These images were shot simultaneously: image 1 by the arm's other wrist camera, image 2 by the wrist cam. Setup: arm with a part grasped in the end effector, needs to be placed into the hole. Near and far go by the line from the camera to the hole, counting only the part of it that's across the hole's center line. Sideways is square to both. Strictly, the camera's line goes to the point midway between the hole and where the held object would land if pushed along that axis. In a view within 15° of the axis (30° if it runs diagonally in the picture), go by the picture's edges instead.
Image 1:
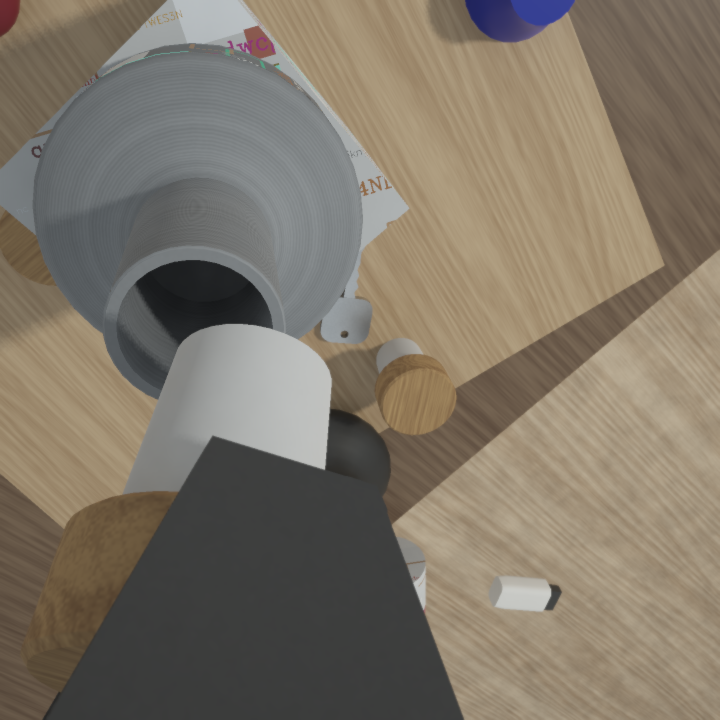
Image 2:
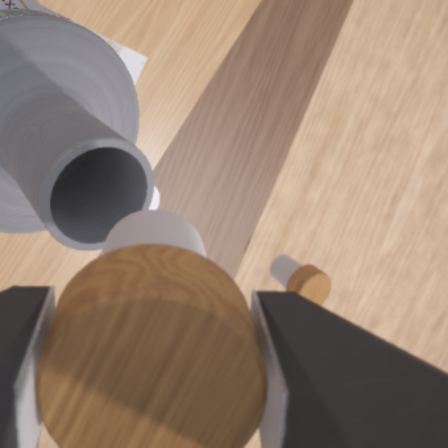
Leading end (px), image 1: (253, 375)
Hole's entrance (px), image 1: (196, 332)
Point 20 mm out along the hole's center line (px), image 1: (191, 392)
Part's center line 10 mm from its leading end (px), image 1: (240, 433)
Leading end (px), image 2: (153, 256)
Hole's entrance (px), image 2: (100, 196)
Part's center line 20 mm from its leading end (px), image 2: (152, 306)
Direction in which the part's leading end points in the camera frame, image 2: [0.01, -0.26, 0.97]
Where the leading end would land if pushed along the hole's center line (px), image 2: (119, 220)
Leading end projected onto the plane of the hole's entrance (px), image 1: (249, 319)
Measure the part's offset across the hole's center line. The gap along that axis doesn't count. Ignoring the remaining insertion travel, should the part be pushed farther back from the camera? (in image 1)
Yes.
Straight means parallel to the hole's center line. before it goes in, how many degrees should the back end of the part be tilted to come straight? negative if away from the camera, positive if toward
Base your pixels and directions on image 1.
+25°
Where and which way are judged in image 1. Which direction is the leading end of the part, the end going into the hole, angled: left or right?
right
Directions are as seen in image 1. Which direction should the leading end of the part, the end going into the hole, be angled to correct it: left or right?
left
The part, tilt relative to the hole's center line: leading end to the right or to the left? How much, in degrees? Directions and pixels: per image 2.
Right, 19 deg
